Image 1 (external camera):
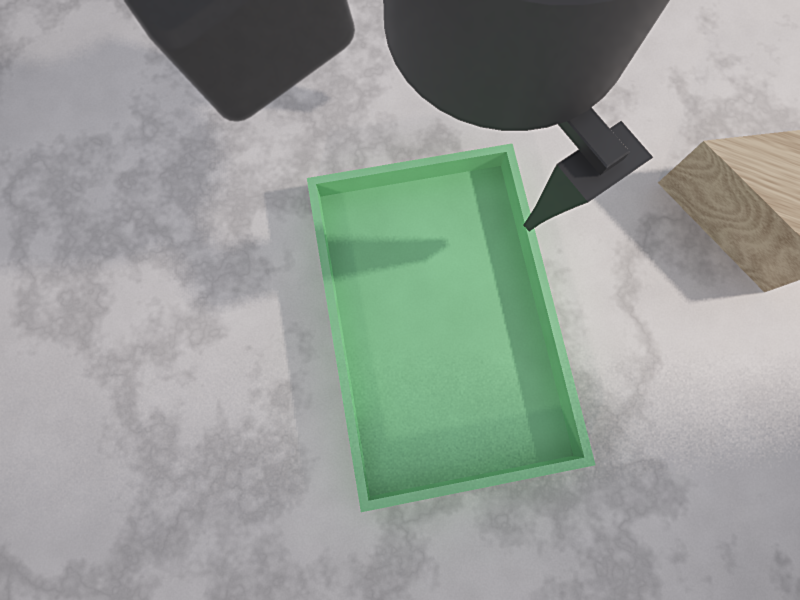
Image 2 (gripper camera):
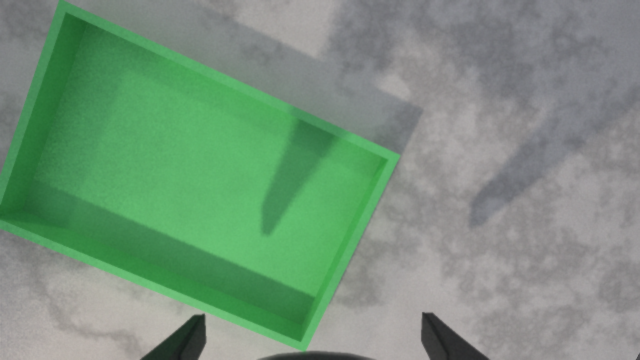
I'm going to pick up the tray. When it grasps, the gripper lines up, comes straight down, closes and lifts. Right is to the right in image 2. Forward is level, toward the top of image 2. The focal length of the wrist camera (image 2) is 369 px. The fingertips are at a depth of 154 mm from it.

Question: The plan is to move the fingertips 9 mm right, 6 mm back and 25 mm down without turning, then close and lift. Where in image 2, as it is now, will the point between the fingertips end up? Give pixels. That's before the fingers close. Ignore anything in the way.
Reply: (332, 311)

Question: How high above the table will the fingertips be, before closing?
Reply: 13 mm

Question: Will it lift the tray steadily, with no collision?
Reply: No

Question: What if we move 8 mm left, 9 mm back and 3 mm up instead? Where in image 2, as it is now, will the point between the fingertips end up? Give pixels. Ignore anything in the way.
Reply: (296, 350)
